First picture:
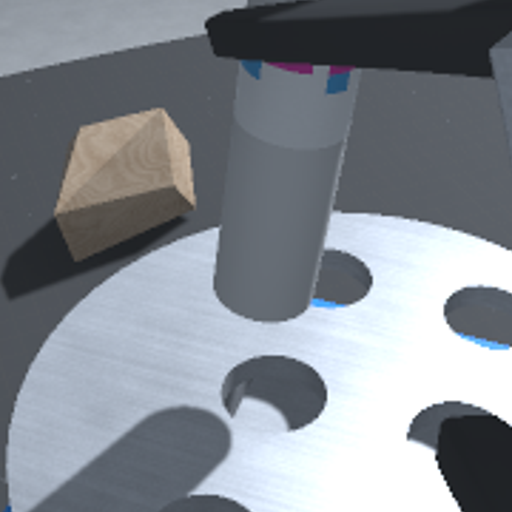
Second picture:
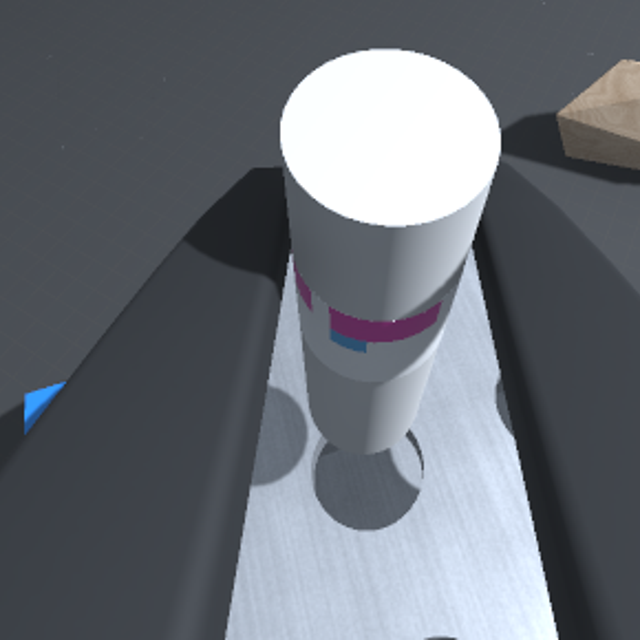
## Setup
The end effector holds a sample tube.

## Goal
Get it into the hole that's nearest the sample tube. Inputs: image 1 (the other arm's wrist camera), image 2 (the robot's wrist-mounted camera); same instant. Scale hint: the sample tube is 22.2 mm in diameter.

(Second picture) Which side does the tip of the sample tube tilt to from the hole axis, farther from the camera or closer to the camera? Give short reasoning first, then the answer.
Tip at [363, 395]
50 mm back along its center line: [374, 290]
If it were straight, that would be at [352, 261]
The difference has a component of 30.1 px closer to the camera
At about 6.02 px/mm, that's 30.1 / 6.02 = 5.0 mm
Its tail end leans asin(5.0 / 50) = 6° that way, so its tip points farther from the camera
So: Farther
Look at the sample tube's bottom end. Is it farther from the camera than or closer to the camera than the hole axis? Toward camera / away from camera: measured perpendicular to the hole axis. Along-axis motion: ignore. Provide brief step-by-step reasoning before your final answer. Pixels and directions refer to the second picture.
The second picture: tip at [363, 395], hole at [367, 466]
The first picture: tip at [262, 291], hole at [274, 392]
Let g be the gap along the axis, d the offset away from the second picture's camera, and s the offset to the right in the second picture
s ≈ 0.4 mm
In the second picture it looks 12.7 mm out along the axis: 0.29 g + 0.96 d = 12.7
In the first picture it looks 22.1 mm out along the axis: 0.68 g + 0.36 d + 0.64 s = 22.1
Solving: g = 29.9 mm, d = 4.2 mm
So: Farther
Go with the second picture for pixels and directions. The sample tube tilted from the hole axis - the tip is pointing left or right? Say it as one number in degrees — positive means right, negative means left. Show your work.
Tip at [363, 395]
50 mm back along its center line: [374, 290]
If it were straight, that would be at [352, 261]
The difference has a component of 18.8 px right
At about 6.82 px/mm, that's 18.8 / 6.82 = 2.8 mm
Its tail end leans asin(2.8 / 50) = 3° that way, so its tip points left
So: -3
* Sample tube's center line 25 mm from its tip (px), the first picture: [278, 199]
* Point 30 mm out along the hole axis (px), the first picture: [278, 298]
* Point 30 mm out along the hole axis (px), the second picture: [363, 416]
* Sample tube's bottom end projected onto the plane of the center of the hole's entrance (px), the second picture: [367, 446]
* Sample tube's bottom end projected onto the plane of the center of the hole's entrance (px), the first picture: [259, 384]
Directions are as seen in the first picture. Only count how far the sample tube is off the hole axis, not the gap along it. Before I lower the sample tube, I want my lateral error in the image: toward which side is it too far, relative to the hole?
The left.
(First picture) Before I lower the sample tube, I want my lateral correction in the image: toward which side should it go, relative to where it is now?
The right.
